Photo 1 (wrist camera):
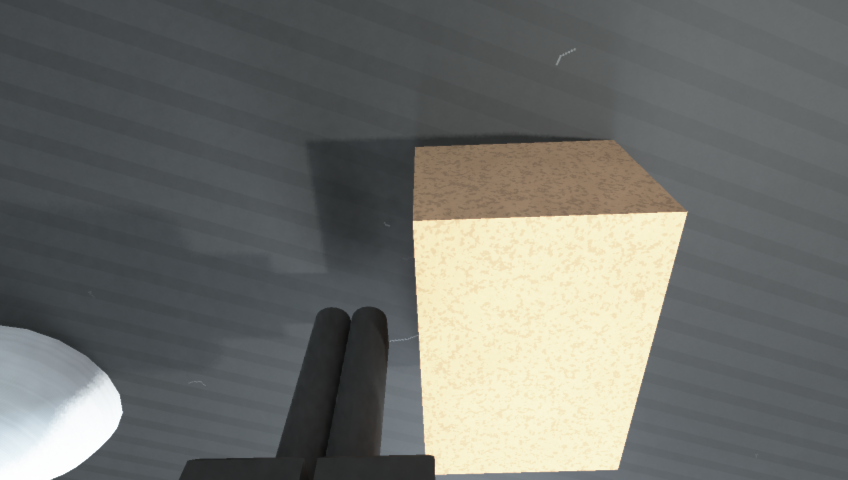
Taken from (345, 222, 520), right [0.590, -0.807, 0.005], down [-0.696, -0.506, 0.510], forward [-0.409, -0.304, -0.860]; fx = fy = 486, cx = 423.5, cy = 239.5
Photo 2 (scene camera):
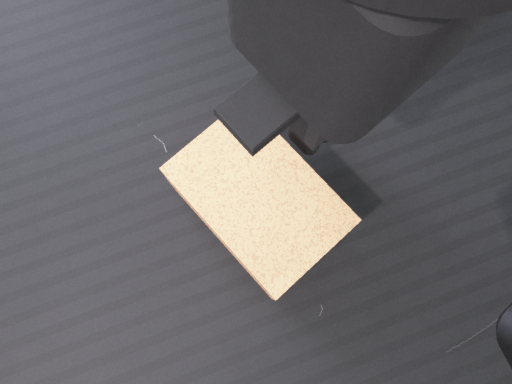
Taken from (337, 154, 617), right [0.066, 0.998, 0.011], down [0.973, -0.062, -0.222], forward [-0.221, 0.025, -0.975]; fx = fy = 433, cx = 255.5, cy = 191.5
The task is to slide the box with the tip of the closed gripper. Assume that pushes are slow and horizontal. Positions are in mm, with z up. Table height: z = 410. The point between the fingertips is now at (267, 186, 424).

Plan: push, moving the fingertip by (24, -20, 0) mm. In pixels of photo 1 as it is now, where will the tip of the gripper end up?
(473, 309)

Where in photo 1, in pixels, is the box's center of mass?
(518, 311)

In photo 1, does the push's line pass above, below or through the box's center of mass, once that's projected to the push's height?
Through it

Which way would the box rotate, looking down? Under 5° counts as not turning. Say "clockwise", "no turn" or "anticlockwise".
no turn

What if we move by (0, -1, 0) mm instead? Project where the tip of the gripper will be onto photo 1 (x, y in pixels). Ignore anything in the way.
(355, 334)
